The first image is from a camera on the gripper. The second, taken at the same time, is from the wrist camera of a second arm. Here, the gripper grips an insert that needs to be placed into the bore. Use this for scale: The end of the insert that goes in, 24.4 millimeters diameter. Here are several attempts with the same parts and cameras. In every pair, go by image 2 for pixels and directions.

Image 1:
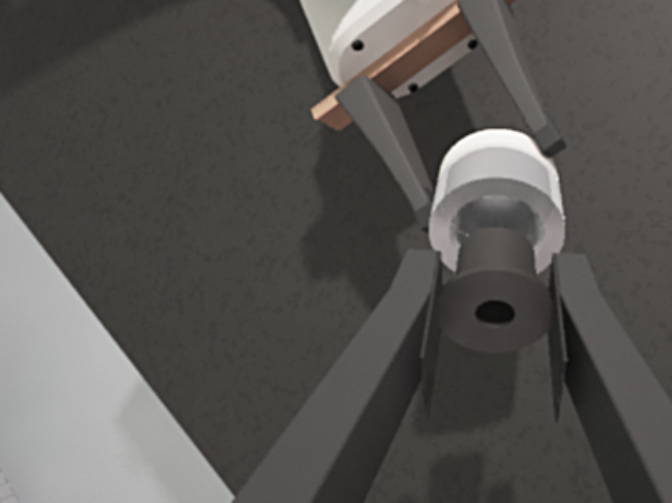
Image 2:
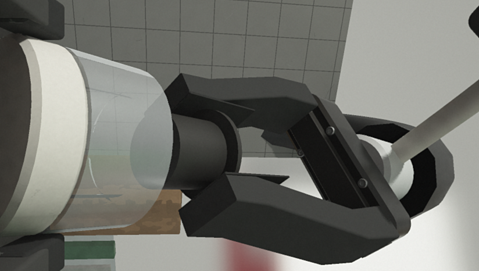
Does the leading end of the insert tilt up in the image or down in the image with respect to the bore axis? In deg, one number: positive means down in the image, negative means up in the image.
0
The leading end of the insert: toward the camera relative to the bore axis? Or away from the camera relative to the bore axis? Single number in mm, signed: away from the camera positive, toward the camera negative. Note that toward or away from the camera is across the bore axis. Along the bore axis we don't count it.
0.0
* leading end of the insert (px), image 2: (153, 149)
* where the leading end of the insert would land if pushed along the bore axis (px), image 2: (120, 146)

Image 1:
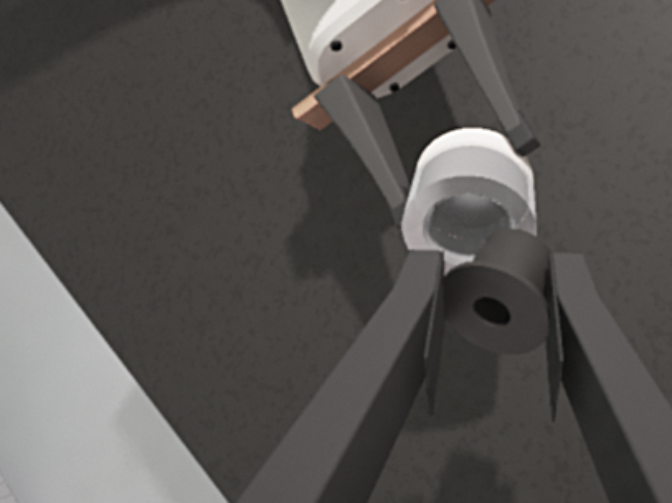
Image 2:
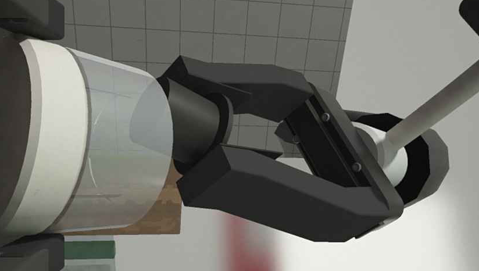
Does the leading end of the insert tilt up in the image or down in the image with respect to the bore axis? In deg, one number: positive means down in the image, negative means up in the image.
-14
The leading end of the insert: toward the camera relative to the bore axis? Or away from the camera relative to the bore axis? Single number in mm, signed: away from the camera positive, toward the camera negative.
9.9
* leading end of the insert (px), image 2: (148, 108)
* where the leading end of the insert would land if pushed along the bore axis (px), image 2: (108, 100)

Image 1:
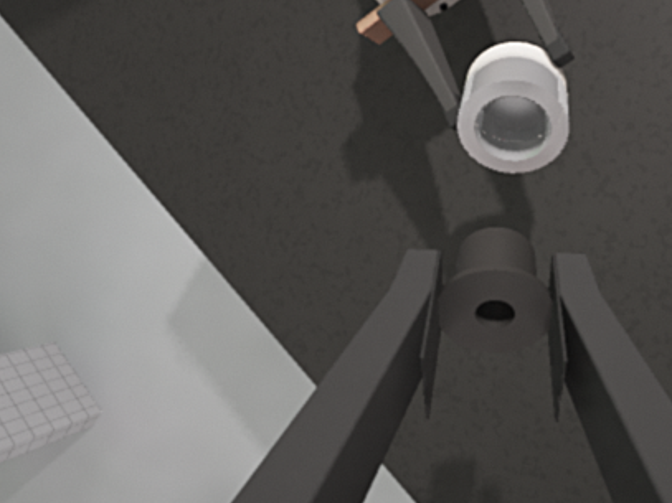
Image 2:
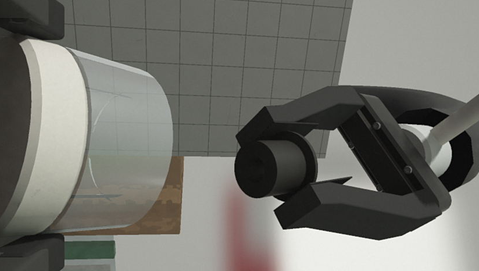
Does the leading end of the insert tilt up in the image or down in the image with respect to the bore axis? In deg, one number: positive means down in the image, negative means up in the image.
7
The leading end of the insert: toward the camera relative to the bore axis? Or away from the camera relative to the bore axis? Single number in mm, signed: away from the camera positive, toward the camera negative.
1.4
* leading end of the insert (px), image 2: (254, 169)
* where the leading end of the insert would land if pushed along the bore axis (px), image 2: (115, 158)

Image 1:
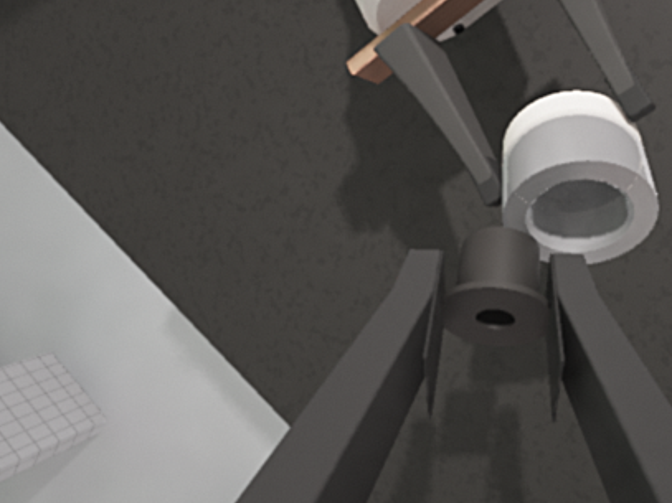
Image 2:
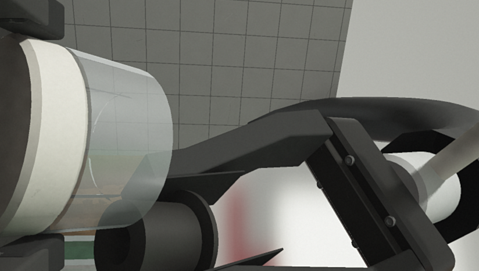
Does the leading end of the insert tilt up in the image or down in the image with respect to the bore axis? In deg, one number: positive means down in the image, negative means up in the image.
-4
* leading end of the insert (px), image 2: (118, 243)
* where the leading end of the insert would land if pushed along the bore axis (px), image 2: (114, 244)

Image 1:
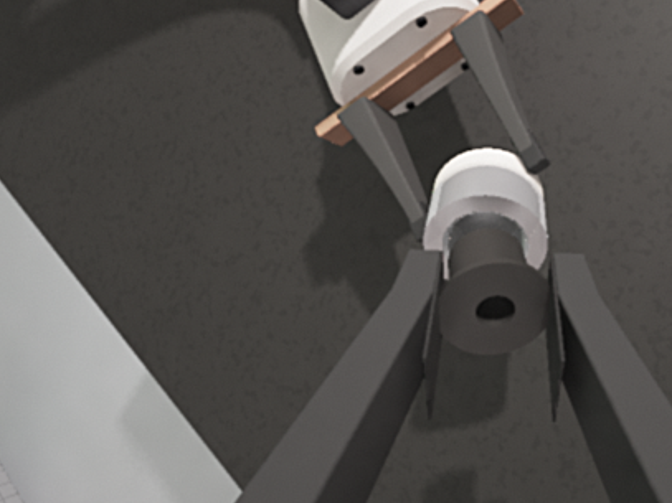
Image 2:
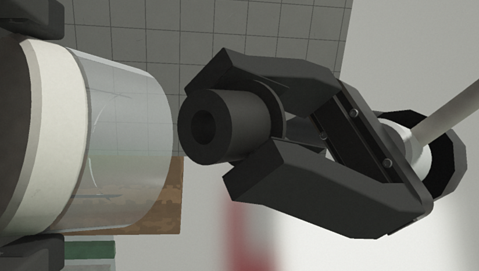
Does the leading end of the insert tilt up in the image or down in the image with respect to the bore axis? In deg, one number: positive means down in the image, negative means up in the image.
10
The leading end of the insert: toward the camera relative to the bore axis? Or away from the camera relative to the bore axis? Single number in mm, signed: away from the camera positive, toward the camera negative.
-9.1
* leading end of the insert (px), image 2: (202, 127)
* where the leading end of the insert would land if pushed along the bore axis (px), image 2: (144, 116)

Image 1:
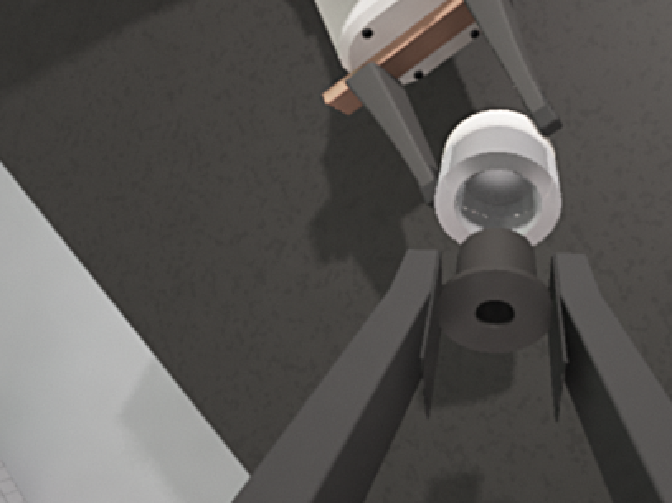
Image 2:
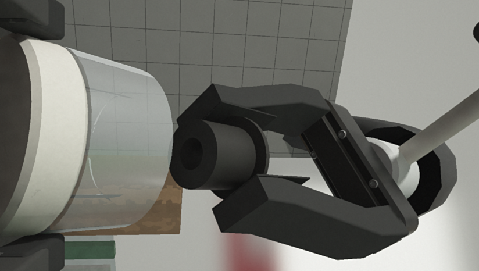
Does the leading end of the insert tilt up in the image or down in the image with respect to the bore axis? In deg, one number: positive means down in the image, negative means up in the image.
0
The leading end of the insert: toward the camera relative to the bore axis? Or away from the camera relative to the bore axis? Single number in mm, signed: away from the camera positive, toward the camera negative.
0.0
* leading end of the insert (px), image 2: (191, 153)
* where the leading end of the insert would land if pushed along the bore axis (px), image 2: (120, 146)
